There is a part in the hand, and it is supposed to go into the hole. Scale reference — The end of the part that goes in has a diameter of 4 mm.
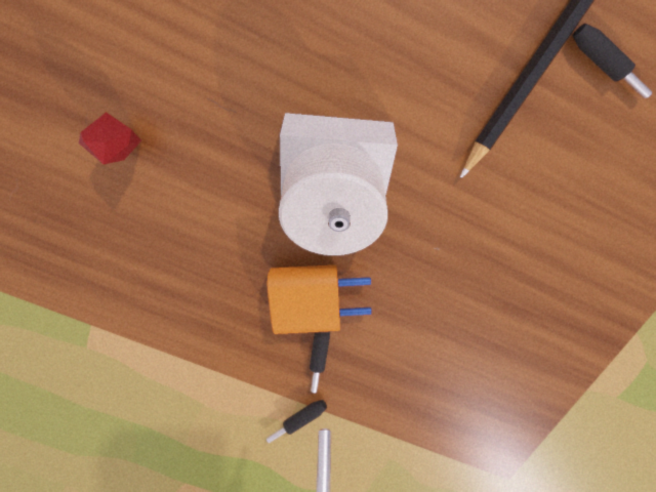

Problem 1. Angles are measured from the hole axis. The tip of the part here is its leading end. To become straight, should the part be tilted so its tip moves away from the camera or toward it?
It should be tilted so its tip moves away from the camera.
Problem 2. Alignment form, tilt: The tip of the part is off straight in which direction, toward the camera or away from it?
The tip is off straight by 8° toward the camera.
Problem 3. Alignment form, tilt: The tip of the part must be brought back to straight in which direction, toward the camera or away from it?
The tip must be brought back 8° away from the camera.
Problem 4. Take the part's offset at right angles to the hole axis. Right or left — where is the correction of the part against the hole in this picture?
Right
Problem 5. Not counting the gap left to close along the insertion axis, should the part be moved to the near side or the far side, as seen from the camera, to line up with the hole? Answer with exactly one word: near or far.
near
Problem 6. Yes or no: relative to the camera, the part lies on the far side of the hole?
Yes
